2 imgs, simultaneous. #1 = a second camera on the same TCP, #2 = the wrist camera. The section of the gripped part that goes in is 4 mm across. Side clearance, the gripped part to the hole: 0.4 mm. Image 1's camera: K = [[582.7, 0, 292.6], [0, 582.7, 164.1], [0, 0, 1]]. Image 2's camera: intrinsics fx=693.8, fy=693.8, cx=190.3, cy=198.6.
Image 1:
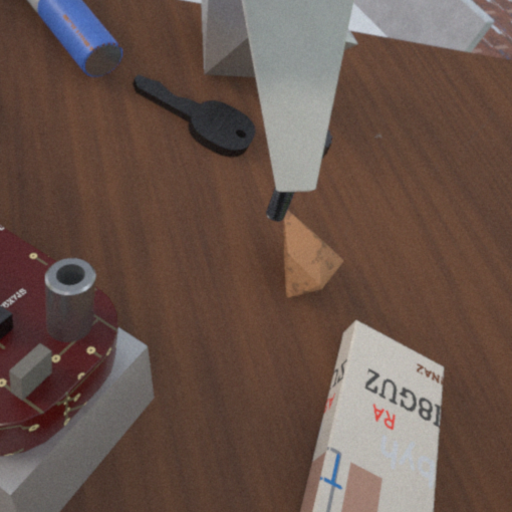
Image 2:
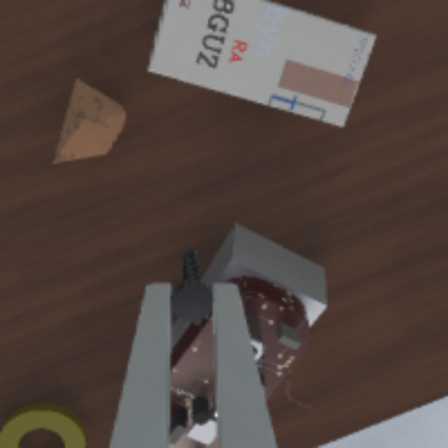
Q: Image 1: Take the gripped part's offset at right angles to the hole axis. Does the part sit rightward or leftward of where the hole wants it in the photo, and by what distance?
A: Rightward, 35 mm

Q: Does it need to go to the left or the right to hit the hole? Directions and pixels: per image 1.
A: left

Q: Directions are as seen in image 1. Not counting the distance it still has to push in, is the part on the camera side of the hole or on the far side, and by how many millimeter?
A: On the far side, 17 mm.

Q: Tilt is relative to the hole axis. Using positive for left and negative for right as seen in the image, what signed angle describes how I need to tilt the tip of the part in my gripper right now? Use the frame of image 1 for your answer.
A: -3°

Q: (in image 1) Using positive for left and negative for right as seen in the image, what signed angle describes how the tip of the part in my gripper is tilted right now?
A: 3°
